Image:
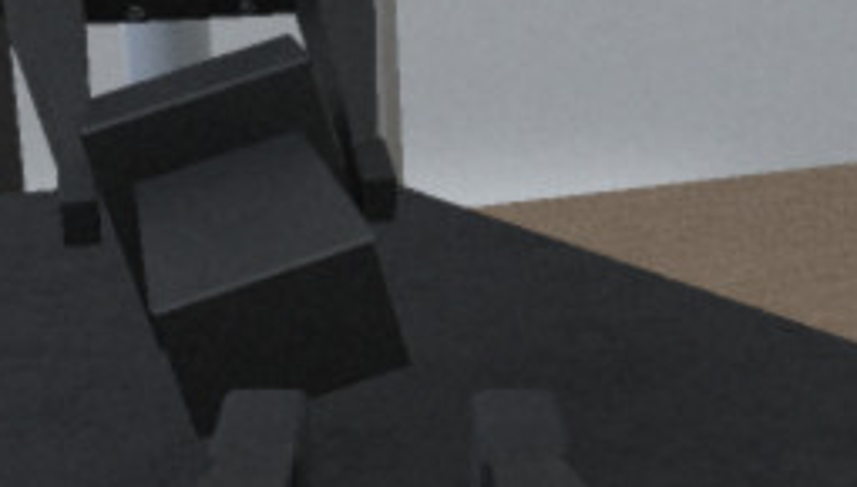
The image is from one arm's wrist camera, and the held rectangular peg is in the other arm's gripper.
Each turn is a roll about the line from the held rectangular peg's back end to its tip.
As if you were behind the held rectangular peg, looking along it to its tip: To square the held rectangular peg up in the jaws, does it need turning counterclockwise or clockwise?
Counterclockwise
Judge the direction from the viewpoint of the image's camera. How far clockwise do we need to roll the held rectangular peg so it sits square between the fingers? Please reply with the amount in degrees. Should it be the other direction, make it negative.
15
